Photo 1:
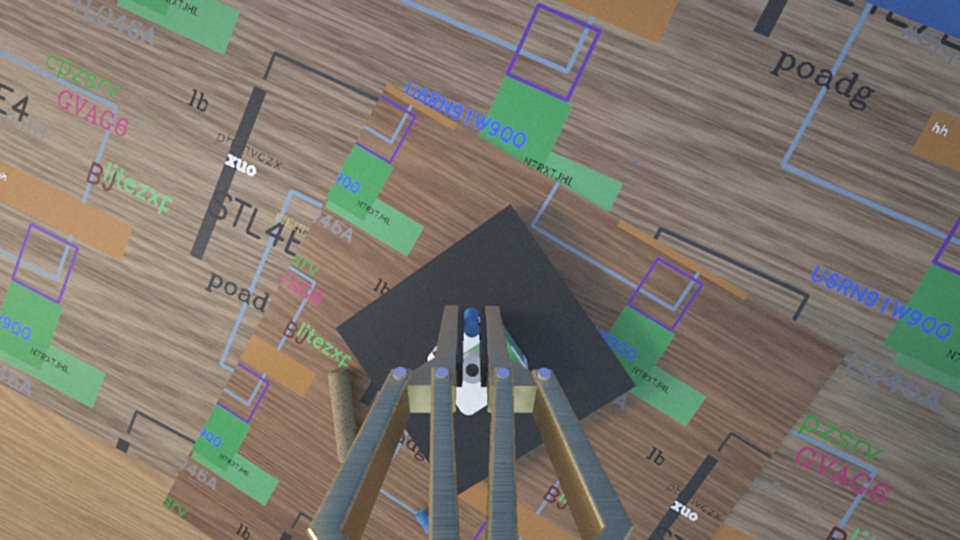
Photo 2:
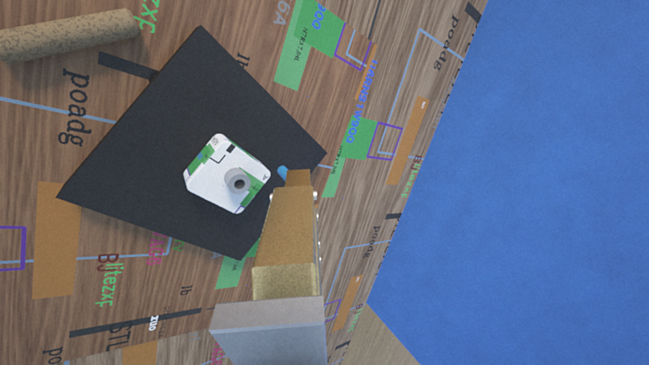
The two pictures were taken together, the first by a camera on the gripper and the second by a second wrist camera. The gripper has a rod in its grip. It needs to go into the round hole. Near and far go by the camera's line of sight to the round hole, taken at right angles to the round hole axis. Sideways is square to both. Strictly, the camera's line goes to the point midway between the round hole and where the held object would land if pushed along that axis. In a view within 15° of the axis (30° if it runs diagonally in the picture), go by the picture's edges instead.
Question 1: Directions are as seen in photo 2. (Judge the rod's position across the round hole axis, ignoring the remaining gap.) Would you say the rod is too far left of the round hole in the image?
No
